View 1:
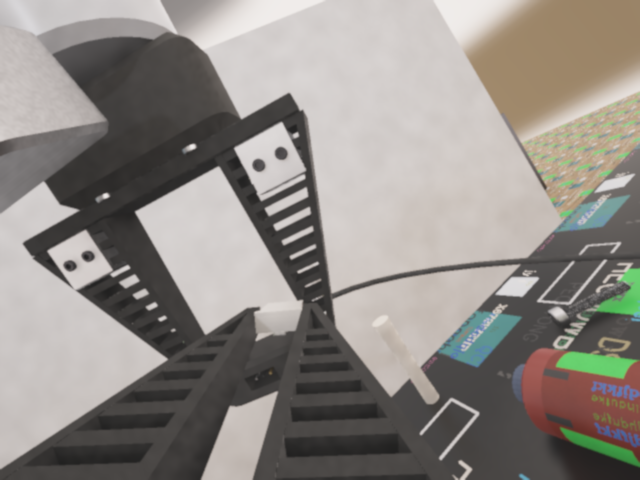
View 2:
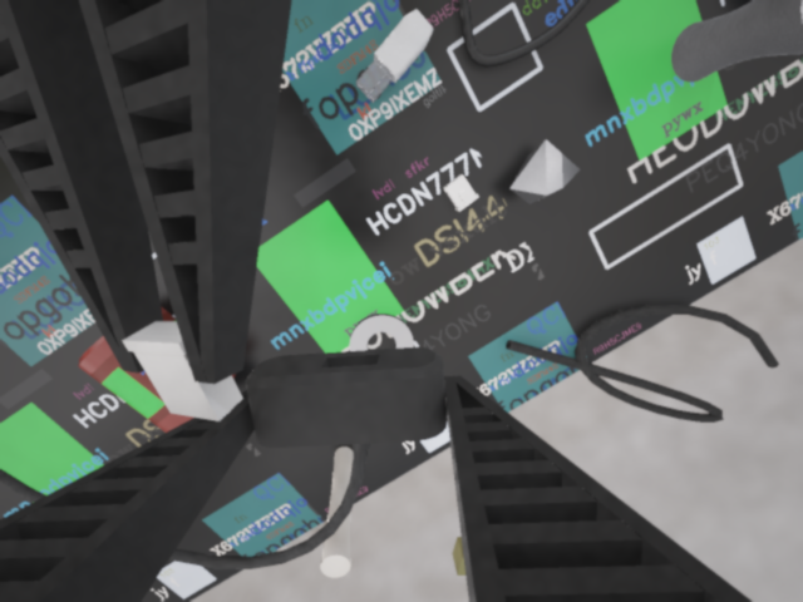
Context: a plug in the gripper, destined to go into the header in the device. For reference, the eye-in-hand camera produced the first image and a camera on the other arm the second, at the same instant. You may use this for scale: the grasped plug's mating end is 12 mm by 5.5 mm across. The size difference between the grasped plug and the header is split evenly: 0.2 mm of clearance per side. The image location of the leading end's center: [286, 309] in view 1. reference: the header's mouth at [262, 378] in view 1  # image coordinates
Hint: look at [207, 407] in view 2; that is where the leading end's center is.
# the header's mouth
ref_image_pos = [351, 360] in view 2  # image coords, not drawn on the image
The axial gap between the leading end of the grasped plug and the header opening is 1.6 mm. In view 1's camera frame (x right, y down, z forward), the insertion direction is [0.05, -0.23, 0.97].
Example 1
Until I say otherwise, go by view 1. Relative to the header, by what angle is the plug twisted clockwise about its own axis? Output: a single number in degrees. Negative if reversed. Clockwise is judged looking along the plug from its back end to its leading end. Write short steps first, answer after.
Across its leading end, its midline runs from [268, 311] to [303, 308]
Matched to the header, that would run from [270, 317] to [302, 302]
So it's rolled about 21° clockwise
Answer: 21
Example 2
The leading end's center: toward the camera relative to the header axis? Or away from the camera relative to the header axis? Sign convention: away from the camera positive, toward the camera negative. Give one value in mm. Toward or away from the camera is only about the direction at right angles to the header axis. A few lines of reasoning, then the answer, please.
View 1: leading end at [286, 309], header at [262, 378]
View 2: leading end at [207, 407], header at [351, 360]
Let g be the gap along the axis, d the offset away from view 1's camera, and s the offset to the right in view 1
s ≈ 0.1 mm
In view 1 it looks -22.3 mm out along the axis: 0.64 g + 0.77 d = -22.3
In view 2 it looks -4.3 mm out along the axis: 0.93 g + 0.19 d + 0.31 s = -4.3
Solving: g = 1.5 mm, d = -30.2 mm
Answer: -30.2
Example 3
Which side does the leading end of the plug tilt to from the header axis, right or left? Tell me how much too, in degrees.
right, 4 degrees
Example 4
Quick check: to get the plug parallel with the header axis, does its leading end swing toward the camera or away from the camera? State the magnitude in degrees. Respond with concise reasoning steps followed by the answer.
Leading end at [286, 309]
10 mm back along its center line: [281, 316]
If it were straight, that would be at [281, 324]
The difference has a component of 6.8 px toward the camera
At about 2.94 px/mm, that's 6.8 / 2.94 = 2.3 mm
Its back end leans asin(2.3 / 10) = 13° that way, so its leading end points away from the camera
Answer: toward, 13 degrees
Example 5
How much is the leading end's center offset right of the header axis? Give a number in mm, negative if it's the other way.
0.1
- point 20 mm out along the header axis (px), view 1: [247, 423]
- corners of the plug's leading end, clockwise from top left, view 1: [268, 303], [303, 300], [304, 316], [269, 319]
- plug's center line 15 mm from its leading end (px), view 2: [167, 334]
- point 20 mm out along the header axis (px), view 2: [340, 273]
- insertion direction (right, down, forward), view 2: [0.09, 0.97, 0.23]
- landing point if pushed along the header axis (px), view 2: [209, 415]
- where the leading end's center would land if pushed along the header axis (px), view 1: [286, 307]
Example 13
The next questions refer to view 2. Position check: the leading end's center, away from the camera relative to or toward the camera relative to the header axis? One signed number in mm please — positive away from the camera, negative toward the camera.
-11.4
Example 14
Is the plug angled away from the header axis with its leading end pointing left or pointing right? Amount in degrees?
right, 11 degrees
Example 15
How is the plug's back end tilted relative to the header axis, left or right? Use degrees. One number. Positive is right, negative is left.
-11
